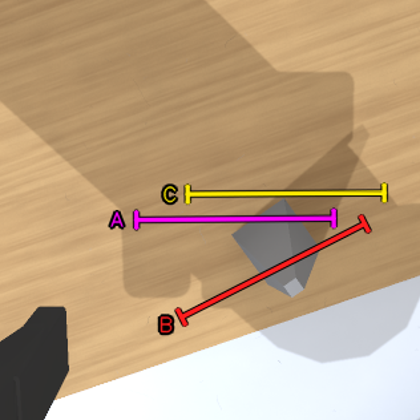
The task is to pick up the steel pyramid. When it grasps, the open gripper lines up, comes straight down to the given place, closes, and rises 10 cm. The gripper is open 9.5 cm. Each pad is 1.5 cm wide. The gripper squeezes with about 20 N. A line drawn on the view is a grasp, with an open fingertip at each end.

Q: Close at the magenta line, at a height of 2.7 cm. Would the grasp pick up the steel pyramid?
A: No.
